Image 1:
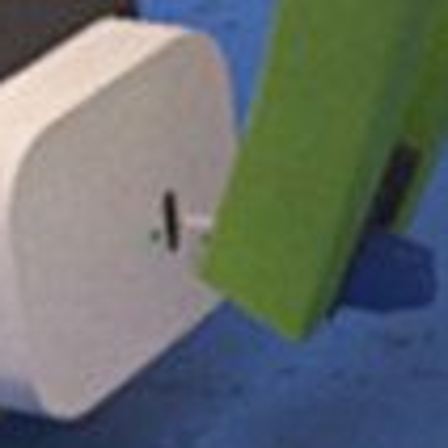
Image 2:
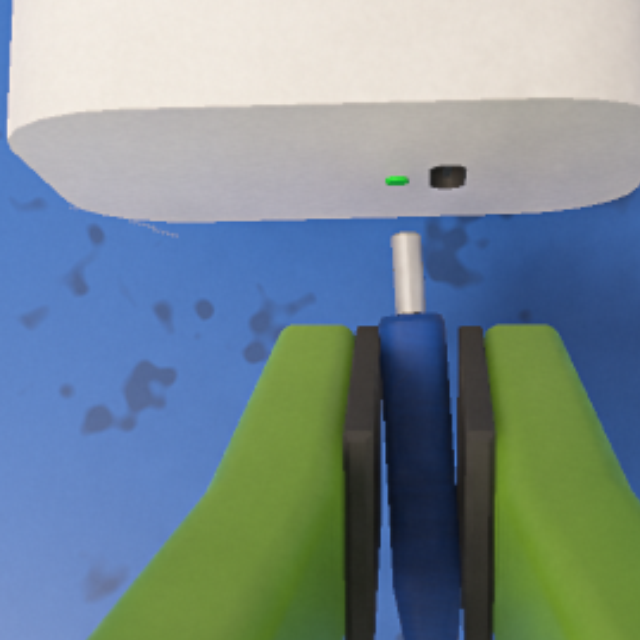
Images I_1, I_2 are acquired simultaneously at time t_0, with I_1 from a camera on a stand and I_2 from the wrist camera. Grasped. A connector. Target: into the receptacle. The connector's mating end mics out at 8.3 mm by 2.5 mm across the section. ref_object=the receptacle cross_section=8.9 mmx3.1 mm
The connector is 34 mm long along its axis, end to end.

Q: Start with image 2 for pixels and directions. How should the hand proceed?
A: Swing the connector's rear end 2.1 deg left, pivoting on its tip. Shift the connector 3.7 mm right and 0.7 mm towards the camera. Then slide it straight in.

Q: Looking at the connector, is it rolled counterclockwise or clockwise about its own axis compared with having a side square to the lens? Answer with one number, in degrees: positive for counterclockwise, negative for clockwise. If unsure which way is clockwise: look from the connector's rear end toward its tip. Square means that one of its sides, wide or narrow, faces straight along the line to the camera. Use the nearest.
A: -0.2

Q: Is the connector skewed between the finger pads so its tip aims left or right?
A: left
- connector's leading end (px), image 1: (191,243)
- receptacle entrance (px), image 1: (171,221)
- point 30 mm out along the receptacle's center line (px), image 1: (371,253)
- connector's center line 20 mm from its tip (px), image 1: (327,263)
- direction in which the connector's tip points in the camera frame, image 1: [-0.85, -0.13, 0.51]
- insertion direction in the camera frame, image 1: [-0.83, -0.15, 0.54]
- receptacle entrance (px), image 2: (447,177)
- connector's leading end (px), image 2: (406,240)
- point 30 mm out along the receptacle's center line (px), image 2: (459,538)
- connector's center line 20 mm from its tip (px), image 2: (421,480)
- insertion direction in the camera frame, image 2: [-0.03, -0.97, 0.26]
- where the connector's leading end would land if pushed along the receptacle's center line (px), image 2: (404,180)
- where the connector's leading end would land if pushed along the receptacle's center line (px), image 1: (156,238)
